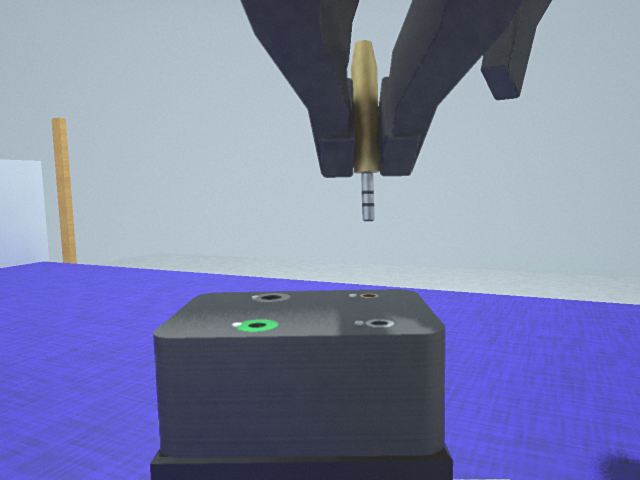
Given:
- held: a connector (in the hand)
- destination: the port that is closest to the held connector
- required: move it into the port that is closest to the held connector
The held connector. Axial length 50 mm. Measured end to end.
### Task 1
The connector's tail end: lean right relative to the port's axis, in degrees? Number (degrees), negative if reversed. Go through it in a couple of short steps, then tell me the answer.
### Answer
Leading end at (368, 221)
50 mm back along its center line: (363, 44)
If it were straight, that would be at (366, 39)
The difference has a component of 3.5 px left
At about 3.61 px/mm, that's 3.5 / 3.61 = 1.0 mm
Its tail end leans asin(1.0 / 50) = 1° that way, so its leading end points right
Answer: -1

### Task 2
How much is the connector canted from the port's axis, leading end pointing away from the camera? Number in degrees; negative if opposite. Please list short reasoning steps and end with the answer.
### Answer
Leading end at (368, 221)
50 mm back along its center line: (363, 44)
If it were straight, that would be at (366, 39)
The difference has a component of 4.3 px away from the camera
At about 1.05 px/mm, that's 4.3 / 1.05 = 4.1 mm
Its tail end leans asin(4.1 / 50) = 5° that way, so its leading end points toward the camera
Answer: -5
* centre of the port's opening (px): (369, 295)
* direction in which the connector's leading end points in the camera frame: [0.03, 1.00, 0.03]
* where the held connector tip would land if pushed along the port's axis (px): (369, 295)
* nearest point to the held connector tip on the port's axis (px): (368, 221)
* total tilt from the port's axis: 5 degrees
